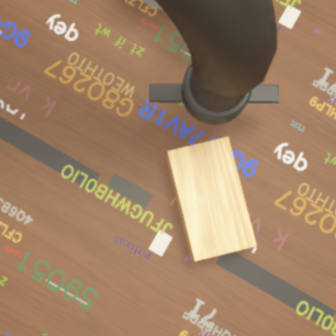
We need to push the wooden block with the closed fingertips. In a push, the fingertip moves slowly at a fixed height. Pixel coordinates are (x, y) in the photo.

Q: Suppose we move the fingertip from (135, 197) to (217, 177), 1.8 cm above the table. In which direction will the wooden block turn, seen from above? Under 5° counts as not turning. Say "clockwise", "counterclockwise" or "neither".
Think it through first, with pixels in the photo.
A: In the photo, it goes mostly right.
The center of mass is at (209, 199).
The push's line passes above the center of mass.
Pushing right, above the center of mass, turns it clockwise.
Answer: clockwise
